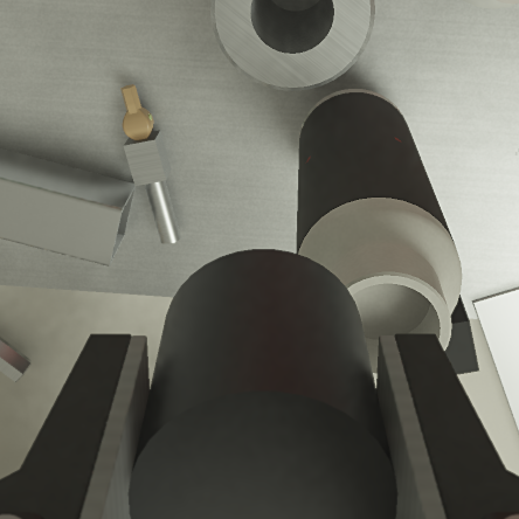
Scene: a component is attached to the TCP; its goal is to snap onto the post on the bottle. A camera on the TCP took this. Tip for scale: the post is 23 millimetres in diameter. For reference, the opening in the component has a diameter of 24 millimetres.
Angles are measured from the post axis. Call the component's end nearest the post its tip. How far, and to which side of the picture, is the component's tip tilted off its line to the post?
3.2° to the left
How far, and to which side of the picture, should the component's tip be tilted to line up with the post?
3.2° to the right
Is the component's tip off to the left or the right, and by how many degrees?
The left, 3.2°
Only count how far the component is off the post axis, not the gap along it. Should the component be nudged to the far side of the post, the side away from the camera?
Yes
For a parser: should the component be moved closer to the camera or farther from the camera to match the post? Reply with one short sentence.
It should be moved farther from the camera.
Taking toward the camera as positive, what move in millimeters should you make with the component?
-16.7 mm
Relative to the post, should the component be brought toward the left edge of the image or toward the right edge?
It should be brought toward the right edge.
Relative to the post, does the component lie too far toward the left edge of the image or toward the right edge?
It lies too far toward the left edge.
